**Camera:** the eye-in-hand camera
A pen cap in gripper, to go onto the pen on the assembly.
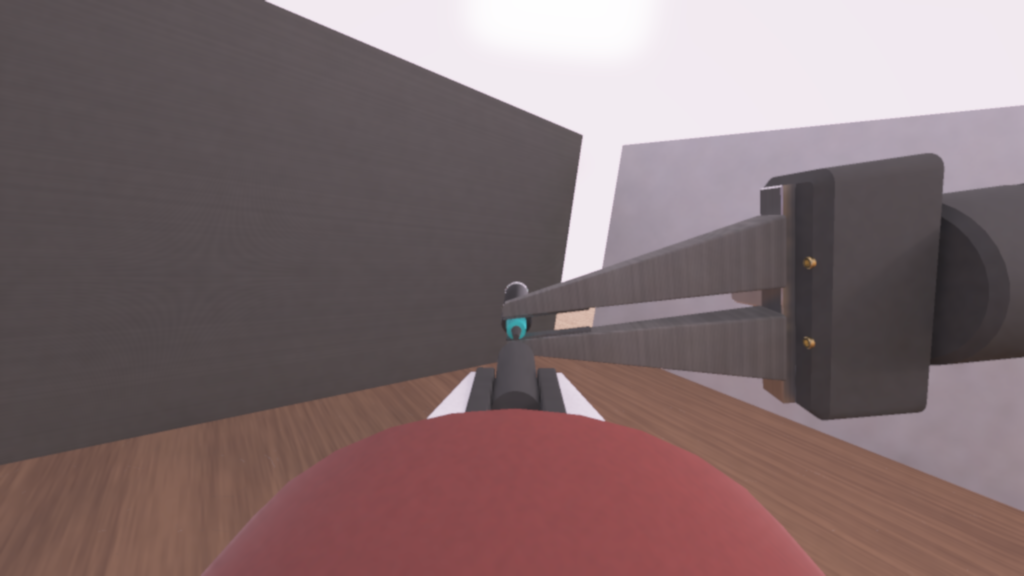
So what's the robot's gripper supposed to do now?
Shift the pen cap 1.6 mm towards the camera. Then push it straight on.
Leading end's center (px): [516, 358]
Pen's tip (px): [516, 337]
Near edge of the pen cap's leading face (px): [516, 341]
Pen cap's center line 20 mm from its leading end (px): [516, 381]
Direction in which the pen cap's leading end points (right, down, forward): [0.02, -0.19, 0.98]
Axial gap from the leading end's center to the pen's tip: 20.5 mm
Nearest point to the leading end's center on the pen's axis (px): [515, 354]
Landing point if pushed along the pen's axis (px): [516, 340]
